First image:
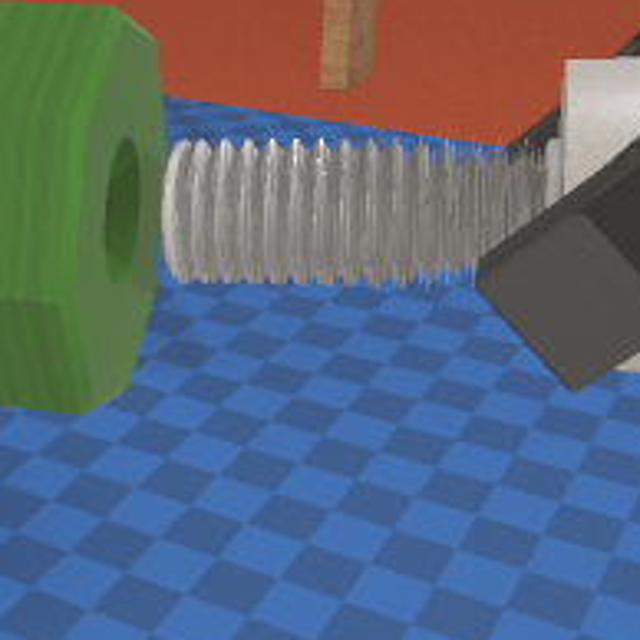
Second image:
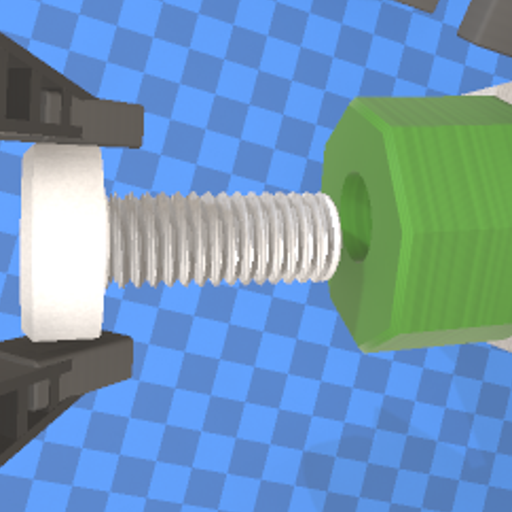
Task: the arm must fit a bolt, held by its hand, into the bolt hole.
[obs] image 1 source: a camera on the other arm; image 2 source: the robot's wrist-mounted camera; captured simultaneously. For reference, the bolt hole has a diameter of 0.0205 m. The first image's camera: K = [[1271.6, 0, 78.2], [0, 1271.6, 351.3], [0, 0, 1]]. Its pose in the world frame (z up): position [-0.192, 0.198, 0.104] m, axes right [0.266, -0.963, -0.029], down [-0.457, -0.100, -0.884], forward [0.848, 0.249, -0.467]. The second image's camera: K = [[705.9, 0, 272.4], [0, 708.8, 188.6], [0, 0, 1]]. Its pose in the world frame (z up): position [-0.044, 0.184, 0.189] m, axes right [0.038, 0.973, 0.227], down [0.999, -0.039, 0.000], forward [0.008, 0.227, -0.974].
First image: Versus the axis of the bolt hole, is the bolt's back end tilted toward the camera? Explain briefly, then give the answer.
If it were straight, the bolt would be seen about 79° from end-on
It's seen about 75° from end-on
Its back end leans 79 - 75 = 4° toward the camera, so its tip points away from the camera
So: yes
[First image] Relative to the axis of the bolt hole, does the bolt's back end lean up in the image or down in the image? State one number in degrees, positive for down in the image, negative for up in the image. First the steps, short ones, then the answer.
Tip at [178, 211]
30 mm back along its center line: [402, 214]
If it were straight, that would be at [402, 228]
The difference has a component of 13.8 px up in the image
At about 7.72 px/mm, that's 13.8 / 7.72 = 1.8 mm
Its back end leans asin(1.8 / 30) = 3° that way, so its tip points down in the image
So: -3
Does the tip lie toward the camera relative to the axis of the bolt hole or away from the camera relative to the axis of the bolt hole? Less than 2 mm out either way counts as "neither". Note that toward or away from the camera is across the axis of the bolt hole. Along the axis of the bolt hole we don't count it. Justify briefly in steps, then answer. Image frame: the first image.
The first image: tip at [178, 211], bolt hole at [123, 212]
The second image: tip at [325, 236], bolt hole at [355, 217]
Let g be the gap along the axis, d the offset away from the first image's camera, and s the offset downward in the first image
s ≈ -0.7 mm
In the first image it looks 7.5 mm out along the axis: 0.97 g + 0.22 d = 7.5
In the second image it looks 4.0 mm across the axis (down is positive): 0.9 d - 0.43 s = 4.0
Solving: g = 6.8 mm, d = 4.1 mm
So: away
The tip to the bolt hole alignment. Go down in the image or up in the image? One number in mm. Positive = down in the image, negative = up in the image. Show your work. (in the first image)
Tip at [178, 211], bolt hole at [123, 212]
Gap along the axis ≈ 6.8 mm
Pushed straight in, it lands at [130, 208]
Its miss has a component of 4.8 px up in the image
Scale that way ≈ 7.34 px/mm
Offset = 4.8 / 7.34 = 0.7 mm
So: 0.7
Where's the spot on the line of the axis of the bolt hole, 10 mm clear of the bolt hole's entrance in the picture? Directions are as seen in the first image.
[195, 217]
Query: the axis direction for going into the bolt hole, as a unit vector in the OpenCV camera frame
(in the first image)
[-0.96, -0.10, 0.25]
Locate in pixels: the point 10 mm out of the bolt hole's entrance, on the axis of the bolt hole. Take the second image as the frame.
[311, 219]
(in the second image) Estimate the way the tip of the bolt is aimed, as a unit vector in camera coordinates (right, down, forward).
[0.95, 0.01, 0.31]
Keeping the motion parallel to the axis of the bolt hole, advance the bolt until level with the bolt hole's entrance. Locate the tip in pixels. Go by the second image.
[354, 235]
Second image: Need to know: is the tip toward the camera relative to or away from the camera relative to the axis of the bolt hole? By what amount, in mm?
away, 1.2 mm
